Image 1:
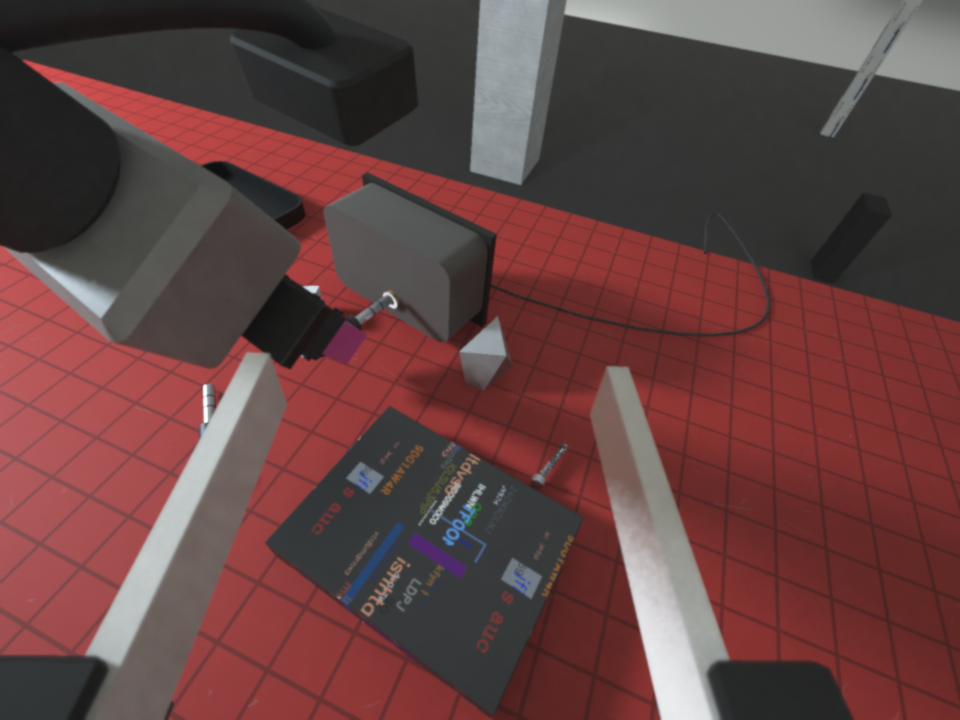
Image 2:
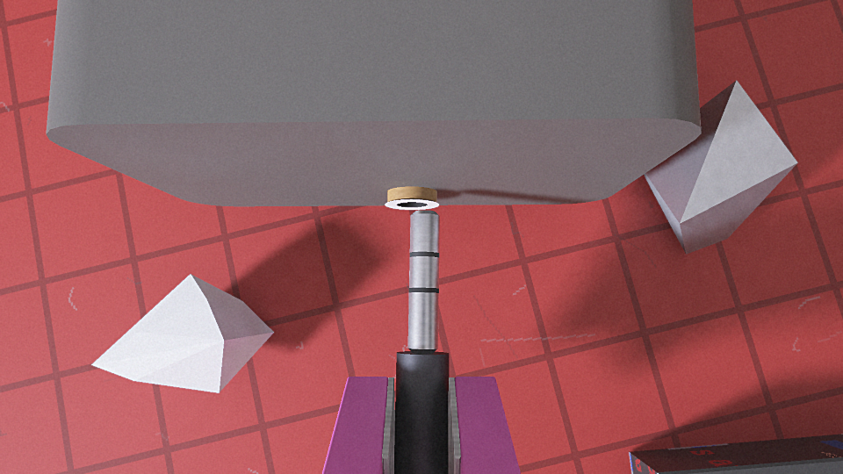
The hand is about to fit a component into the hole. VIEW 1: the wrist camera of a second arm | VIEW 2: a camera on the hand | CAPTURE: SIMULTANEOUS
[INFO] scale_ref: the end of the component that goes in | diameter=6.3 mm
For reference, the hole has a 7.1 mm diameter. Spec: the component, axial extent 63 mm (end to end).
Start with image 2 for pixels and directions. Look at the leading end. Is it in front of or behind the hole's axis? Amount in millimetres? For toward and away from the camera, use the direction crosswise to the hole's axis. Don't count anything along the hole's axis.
In front, 5.6 mm
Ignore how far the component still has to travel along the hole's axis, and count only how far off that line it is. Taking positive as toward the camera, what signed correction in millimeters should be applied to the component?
-5.6 mm
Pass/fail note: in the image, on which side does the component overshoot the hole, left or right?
Right
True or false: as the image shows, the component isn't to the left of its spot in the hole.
True
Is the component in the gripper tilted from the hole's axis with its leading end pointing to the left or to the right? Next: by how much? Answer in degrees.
Right, 1°
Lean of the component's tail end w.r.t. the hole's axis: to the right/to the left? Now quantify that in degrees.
Left, 1°
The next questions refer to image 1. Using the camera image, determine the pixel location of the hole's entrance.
(390, 300)
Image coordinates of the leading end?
(390, 298)
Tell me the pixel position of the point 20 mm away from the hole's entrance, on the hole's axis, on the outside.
(368, 316)
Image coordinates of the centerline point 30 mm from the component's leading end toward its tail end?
(355, 323)
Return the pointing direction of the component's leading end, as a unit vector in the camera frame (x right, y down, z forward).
[0.60, -0.58, 0.55]
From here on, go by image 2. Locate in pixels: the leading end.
(425, 211)
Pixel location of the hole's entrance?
(412, 204)
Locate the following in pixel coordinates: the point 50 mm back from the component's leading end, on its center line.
(421, 452)
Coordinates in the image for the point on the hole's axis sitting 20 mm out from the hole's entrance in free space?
(412, 293)
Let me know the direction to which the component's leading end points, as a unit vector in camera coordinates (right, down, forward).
[0.02, -0.99, 0.13]
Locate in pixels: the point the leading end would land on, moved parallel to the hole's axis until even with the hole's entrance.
(425, 199)
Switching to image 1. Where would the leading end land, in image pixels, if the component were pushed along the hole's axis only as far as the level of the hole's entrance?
(393, 296)
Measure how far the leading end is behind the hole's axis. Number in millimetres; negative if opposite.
-6.2
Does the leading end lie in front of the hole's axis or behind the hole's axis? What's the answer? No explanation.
In front
